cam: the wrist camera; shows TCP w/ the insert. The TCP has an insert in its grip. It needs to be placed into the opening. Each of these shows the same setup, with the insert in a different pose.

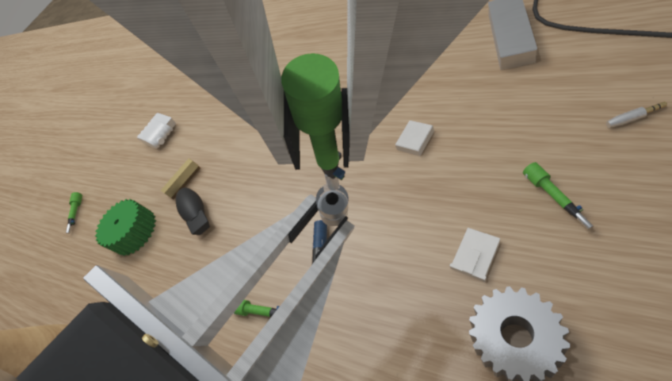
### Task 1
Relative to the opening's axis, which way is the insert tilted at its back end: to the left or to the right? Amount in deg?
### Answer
3° left
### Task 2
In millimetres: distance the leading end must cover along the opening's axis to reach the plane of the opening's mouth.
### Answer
Can't tell exactly from nearly end-on: roughly 6 to 20 mm. A side view would help.

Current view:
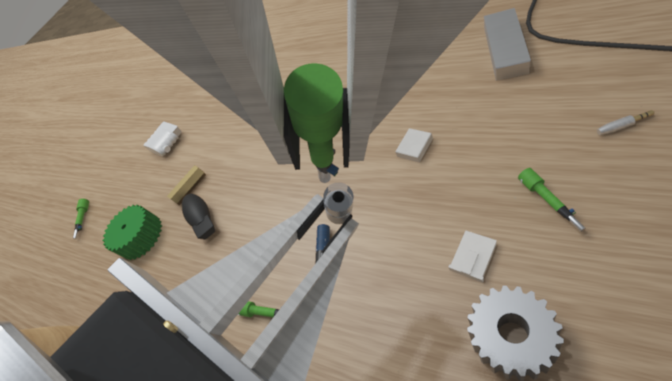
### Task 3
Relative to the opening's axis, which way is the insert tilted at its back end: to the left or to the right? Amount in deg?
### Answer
0°
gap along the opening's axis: 22 mm

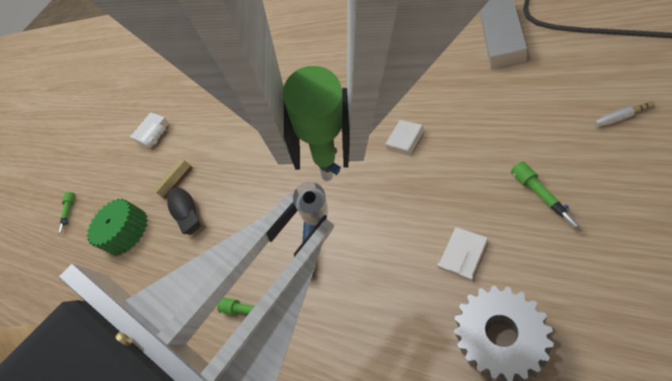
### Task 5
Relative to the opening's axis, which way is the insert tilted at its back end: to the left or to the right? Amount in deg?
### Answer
1° left
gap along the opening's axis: 12 mm

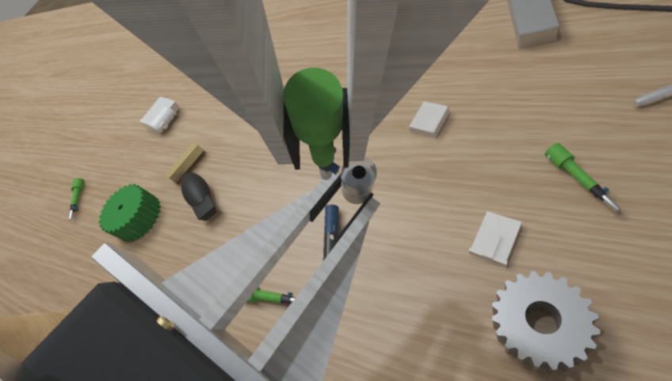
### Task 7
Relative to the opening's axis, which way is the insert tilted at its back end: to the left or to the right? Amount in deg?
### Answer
0°
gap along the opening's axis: 0 mm
